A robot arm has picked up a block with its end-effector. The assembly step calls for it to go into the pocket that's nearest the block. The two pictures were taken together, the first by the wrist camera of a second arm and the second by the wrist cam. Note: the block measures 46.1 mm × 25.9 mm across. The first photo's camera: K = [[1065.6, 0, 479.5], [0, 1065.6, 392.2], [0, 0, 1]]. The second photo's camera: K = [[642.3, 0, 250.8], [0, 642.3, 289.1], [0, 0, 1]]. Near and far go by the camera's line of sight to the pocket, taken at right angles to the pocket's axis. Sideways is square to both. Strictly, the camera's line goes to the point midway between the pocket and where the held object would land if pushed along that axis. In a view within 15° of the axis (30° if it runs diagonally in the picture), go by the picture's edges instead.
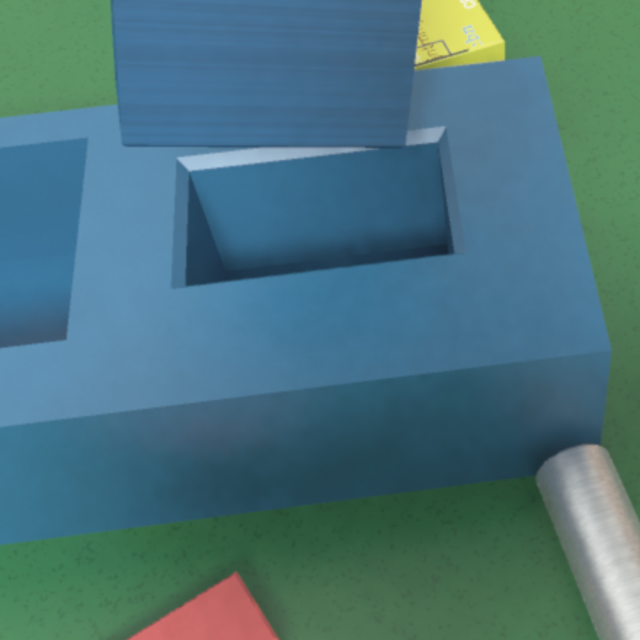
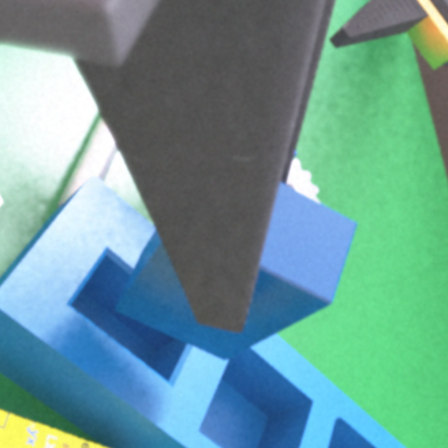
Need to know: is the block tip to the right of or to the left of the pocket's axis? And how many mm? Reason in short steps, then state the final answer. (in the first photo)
Tip at (258, 115), pocket at (315, 203)
Gap along the axis ≈ 22.8 mm
Pushed straight in, it lands at (283, 207)
Its miss has a component of 31.7 px to the left
Scale that way ≈ 5.27 px/mm
Offset = 31.7 / 5.27 = 6.0 mm
Final answer: Left, 6.0 mm

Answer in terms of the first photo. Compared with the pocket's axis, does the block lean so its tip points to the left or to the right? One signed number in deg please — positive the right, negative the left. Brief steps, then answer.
Tip at (258, 115)
10 mm back along its center line: (259, 59)
If it were straight, that would be at (245, 69)
The difference has a component of 15.9 px to the right
At about 6.06 px/mm, that's 15.9 / 6.06 = 2.6 mm
Its tail end leans asin(2.6 / 10) = 15° that way, so its tip points to the left
Final answer: -15

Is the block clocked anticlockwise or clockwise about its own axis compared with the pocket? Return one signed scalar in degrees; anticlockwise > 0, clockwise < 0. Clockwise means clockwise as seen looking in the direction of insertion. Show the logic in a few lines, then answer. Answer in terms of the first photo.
Across its tip, its midline runs from (122, 113) to (384, 117)
Matched to the pocket, that would run from (123, 104) to (387, 125)
So it's rolled about 9° anticlockwise
Final answer: 9

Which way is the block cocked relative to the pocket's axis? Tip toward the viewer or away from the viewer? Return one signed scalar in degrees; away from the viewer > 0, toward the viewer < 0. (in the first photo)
-16
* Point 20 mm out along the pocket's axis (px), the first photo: (296, 124)
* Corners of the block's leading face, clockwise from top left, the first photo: (119, 83), (369, 89), (400, 148), (126, 146)
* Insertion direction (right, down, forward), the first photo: [0.04, 0.55, 0.83]
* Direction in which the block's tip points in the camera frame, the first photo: [-0.15, 0.78, 0.60]
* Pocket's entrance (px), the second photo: (139, 316)
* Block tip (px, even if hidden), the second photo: (182, 306)
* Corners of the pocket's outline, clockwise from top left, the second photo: (108, 252), (197, 327), (171, 380), (72, 303)
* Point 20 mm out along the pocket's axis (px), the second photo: (167, 299)
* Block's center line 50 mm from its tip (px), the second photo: (224, 267)
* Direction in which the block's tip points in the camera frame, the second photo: [-0.36, 0.27, 0.89]
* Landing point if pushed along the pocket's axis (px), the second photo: (150, 325)
